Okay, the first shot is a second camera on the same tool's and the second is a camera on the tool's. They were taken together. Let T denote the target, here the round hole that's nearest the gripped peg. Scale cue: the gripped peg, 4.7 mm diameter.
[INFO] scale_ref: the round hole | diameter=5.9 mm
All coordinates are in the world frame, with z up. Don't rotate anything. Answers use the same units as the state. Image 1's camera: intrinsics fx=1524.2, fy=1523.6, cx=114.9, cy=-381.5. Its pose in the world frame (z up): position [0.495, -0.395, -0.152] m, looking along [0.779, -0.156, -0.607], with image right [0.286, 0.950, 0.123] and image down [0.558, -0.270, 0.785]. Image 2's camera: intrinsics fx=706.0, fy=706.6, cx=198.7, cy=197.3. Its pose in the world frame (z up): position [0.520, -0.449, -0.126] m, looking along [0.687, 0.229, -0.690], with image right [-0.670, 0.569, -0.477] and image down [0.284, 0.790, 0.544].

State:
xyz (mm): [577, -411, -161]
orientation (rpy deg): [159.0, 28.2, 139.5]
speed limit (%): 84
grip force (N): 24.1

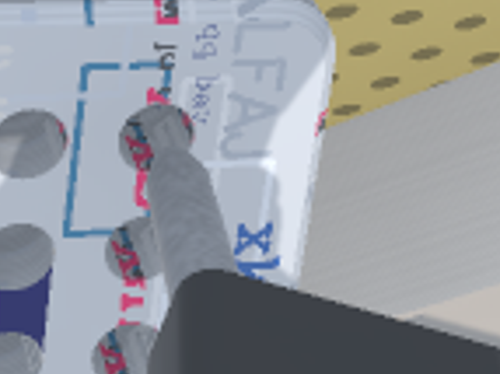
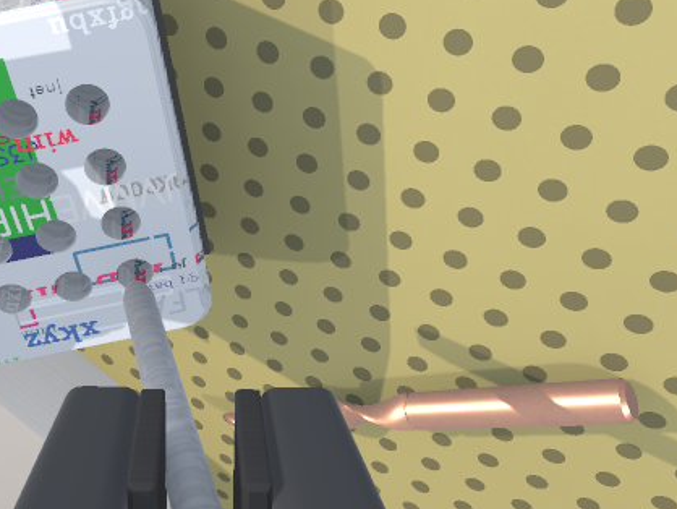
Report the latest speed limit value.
84%

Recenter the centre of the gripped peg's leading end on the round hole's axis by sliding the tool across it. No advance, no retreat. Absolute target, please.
[577, -411, -161]

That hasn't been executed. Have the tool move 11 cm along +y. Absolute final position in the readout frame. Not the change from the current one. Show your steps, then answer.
Now at [577, -411, -161]
Move by [0, 110, 0]
x: 577 + 0 = 577
y: -411 + 110 = -301
z: -161 + 0 = -161
Final answer: [577, -301, -161]
